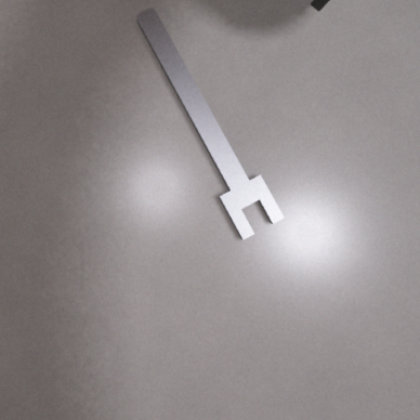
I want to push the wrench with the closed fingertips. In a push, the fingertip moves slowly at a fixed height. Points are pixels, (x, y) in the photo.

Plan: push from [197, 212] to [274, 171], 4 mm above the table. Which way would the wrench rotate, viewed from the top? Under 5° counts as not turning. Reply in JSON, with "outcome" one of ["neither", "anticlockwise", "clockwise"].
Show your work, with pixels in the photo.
In the photo, it goes mostly right.
The center of mass is at [207, 128].
The push's line passes below the center of mass.
Pushing right, below the center of mass, turns it counterclockwise.
Answer: {"outcome": "anticlockwise"}
